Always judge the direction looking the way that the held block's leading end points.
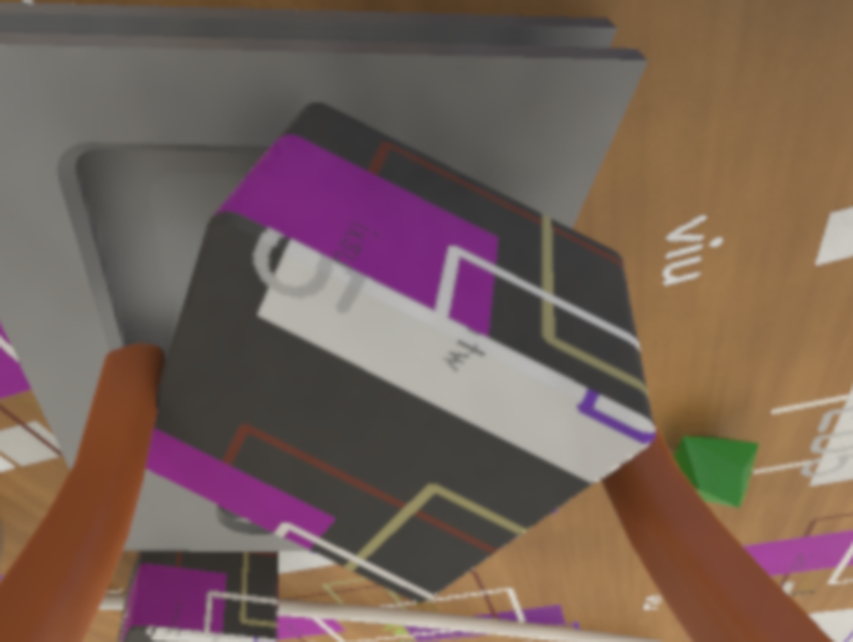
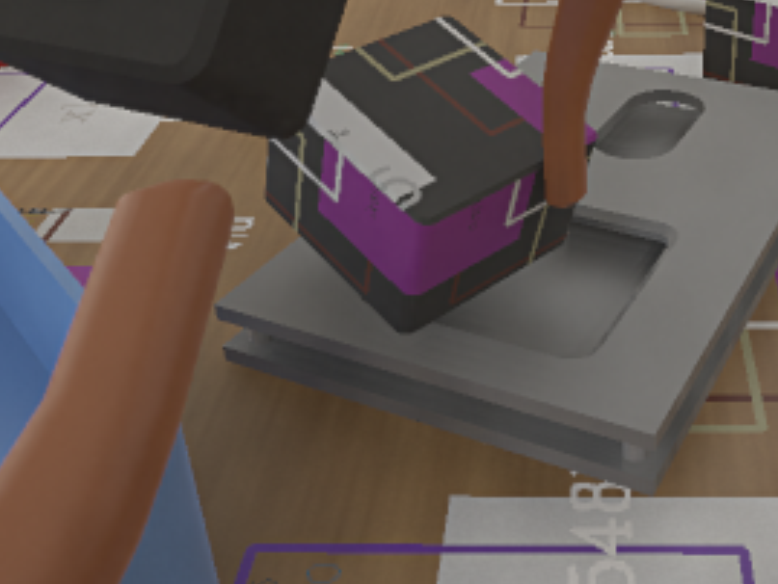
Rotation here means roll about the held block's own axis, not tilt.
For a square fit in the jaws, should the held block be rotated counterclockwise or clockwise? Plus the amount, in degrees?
Counterclockwise, 18.9 degrees

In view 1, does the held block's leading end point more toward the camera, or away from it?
Away

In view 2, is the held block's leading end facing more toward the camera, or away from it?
Away

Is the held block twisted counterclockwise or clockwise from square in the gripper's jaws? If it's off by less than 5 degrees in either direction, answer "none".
Clockwise
